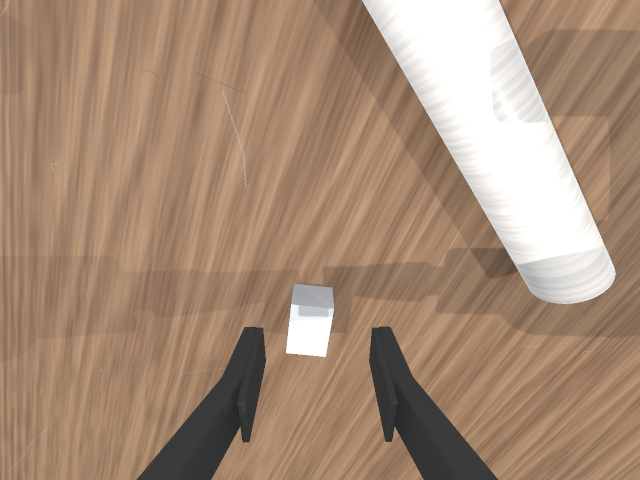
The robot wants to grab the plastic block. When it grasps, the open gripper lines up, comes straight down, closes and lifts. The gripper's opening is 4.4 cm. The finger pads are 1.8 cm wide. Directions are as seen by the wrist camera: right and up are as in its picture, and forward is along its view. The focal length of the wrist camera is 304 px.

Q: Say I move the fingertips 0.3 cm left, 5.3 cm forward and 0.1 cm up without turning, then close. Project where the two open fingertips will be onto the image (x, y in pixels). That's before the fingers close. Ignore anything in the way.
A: (276, 311) and (350, 311)

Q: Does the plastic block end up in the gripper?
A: Yes.
